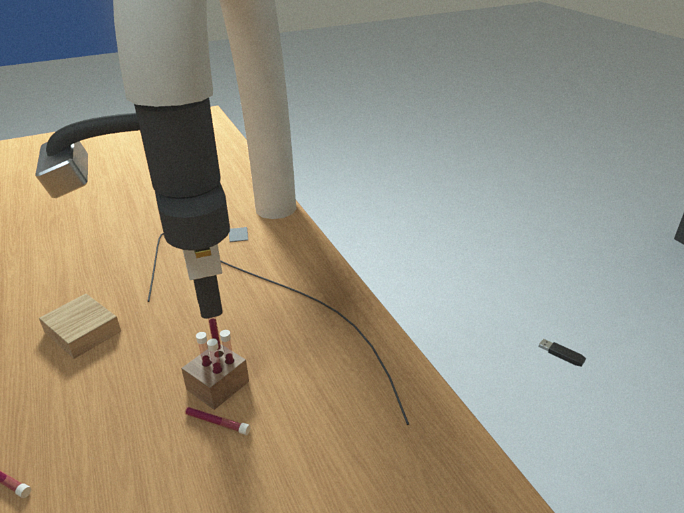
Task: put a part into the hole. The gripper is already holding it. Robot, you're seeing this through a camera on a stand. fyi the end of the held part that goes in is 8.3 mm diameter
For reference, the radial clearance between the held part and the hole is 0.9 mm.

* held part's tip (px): [217, 348]
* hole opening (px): [218, 354]
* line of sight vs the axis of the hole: 47°
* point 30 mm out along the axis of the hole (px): [214, 332]
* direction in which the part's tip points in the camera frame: [0.01, 0.82, 0.57]
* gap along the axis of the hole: 7.0 mm
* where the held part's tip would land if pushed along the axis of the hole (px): [218, 353]
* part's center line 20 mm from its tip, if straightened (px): [214, 334]
